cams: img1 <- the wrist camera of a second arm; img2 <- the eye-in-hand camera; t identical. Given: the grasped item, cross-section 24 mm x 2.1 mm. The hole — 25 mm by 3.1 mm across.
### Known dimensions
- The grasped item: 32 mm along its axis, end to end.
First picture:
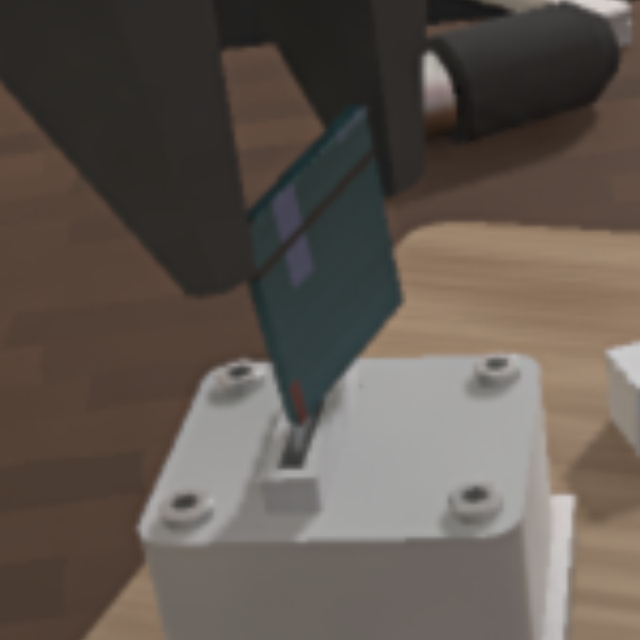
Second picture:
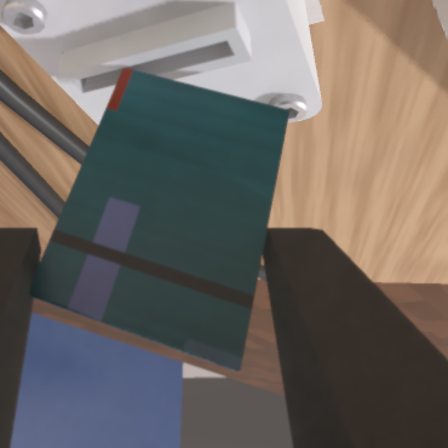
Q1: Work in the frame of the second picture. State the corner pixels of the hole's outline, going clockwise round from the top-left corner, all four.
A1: (71, 81), (227, 40), (234, 55), (82, 93)

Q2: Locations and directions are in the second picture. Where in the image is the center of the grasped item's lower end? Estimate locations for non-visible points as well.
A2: (203, 90)

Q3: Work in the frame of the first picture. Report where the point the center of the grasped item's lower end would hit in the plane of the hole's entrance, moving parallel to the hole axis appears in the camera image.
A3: (350, 380)

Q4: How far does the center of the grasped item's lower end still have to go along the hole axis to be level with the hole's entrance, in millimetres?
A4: 3 mm

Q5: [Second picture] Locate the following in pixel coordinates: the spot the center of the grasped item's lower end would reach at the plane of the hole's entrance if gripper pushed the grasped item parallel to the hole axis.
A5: (204, 75)

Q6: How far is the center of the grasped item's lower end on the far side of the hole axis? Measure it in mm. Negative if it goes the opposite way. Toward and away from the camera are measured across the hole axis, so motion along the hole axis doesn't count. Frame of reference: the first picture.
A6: 6

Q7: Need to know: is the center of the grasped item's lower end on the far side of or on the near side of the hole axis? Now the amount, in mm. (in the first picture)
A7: far side, 6 mm

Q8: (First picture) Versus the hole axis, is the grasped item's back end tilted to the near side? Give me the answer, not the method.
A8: yes

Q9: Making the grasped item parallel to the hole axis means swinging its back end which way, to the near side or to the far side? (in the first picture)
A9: far side

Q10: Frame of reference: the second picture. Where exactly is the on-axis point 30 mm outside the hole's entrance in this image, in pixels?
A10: (123, 283)

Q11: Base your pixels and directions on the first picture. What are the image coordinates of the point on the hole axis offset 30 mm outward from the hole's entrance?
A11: (272, 192)

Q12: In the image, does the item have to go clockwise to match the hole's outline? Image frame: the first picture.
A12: No.

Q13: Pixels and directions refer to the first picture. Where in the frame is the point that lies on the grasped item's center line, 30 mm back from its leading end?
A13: (303, 177)

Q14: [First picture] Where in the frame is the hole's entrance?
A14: (309, 411)

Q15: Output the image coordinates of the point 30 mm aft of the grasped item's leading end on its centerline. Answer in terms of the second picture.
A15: (135, 312)

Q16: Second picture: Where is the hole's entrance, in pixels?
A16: (148, 69)

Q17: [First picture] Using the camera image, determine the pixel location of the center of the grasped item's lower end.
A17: (348, 361)

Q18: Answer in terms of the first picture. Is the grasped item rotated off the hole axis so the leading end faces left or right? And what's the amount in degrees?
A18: right, 4°

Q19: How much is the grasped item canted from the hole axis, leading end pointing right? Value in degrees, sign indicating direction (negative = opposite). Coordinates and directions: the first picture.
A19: 4

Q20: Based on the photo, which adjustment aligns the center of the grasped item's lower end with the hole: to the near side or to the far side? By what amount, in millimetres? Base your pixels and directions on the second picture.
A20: near side, 1 mm
